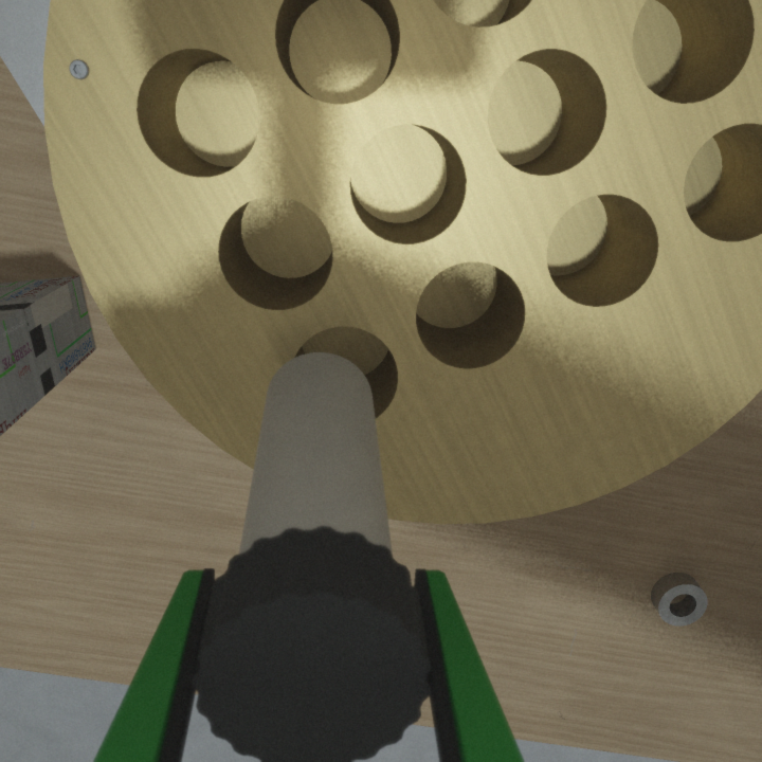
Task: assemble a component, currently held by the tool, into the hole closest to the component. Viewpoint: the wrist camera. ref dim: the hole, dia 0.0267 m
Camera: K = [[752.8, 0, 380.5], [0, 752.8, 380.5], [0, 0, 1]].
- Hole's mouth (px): (344, 378)
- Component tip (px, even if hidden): (319, 399)
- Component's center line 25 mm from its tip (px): (318, 452)
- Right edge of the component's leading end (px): (366, 402)
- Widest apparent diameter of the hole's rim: 107 px
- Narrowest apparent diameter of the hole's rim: 101 px
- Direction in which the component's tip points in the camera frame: [-0.06, -0.41, 0.91]
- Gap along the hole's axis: 12.8 mm
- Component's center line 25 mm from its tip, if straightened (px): (314, 443)
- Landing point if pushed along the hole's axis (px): (321, 381)
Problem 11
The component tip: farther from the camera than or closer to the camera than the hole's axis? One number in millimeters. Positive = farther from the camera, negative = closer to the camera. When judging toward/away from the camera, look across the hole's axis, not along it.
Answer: 1.2
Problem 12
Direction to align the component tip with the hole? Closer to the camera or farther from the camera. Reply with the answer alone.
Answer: Closer
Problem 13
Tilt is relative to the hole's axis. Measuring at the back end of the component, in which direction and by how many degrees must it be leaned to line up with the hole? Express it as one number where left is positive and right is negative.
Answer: +2°
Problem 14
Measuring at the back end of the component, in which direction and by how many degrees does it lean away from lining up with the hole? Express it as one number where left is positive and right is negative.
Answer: -2°
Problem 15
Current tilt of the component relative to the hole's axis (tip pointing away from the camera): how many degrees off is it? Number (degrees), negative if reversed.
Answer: -5
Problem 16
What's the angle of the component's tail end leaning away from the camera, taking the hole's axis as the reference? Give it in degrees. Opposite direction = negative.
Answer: 5
